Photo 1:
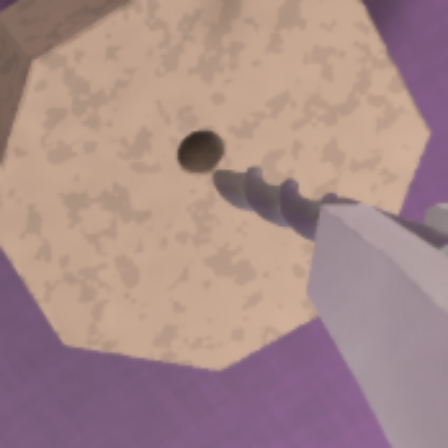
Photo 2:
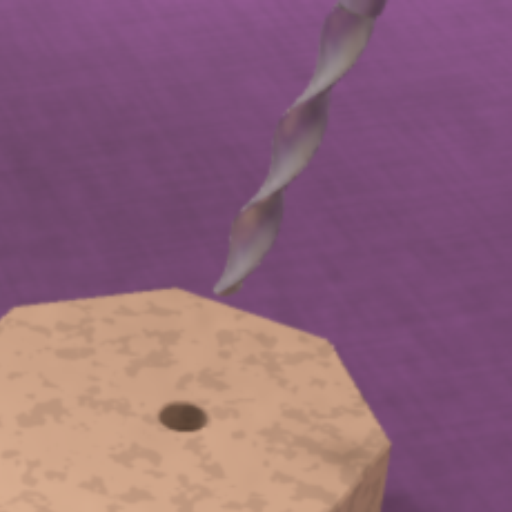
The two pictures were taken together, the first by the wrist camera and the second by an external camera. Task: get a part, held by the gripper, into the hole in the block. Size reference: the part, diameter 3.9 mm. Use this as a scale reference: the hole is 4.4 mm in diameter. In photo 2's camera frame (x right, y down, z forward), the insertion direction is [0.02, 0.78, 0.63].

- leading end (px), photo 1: (233, 181)
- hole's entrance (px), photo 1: (201, 152)
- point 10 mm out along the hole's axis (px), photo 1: (237, 192)
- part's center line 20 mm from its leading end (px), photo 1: (304, 209)
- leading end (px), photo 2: (228, 287)
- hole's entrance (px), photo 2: (183, 416)
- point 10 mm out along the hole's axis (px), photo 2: (192, 324)
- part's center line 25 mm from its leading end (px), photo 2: (342, 39)
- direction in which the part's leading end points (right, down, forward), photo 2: [-0.27, 0.73, 0.63]
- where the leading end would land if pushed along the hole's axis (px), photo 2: (215, 411)
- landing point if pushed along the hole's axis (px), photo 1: (185, 128)
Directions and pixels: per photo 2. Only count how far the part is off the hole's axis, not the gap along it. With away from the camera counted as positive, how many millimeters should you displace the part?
-1.2 mm
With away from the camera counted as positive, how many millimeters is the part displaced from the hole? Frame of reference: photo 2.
1.2 mm
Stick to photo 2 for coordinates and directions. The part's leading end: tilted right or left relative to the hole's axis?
left
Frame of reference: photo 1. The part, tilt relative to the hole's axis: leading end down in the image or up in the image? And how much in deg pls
down, 15°
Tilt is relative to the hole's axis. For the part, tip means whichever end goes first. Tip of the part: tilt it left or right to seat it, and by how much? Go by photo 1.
Left by 5°
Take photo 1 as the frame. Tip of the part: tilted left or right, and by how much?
Right by 5°
